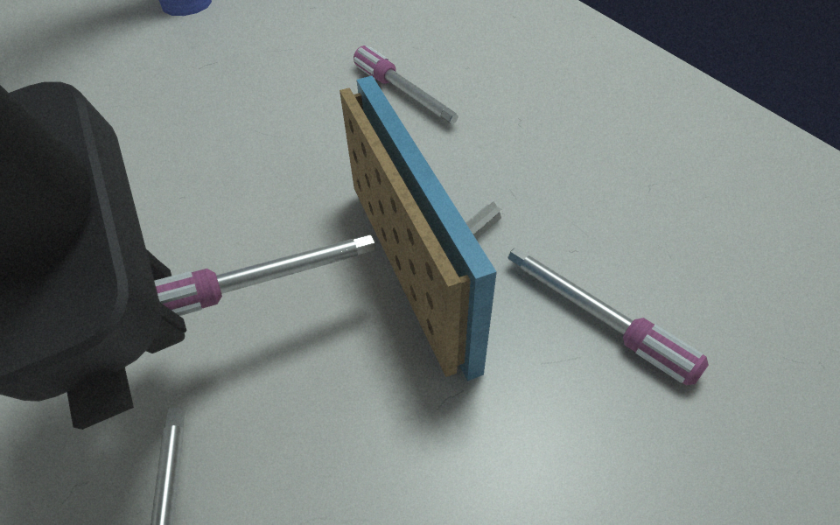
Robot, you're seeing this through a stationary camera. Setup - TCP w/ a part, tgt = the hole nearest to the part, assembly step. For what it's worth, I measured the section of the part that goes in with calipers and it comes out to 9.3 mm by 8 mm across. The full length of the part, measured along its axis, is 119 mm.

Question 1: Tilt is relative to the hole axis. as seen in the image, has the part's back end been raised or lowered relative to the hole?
it's been raised.
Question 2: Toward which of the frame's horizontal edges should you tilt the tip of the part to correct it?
Toward the top edge
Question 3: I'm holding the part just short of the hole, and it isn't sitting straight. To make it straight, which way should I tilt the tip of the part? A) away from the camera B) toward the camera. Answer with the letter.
B
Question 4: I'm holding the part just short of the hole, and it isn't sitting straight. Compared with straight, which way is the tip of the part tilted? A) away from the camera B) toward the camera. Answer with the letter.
A
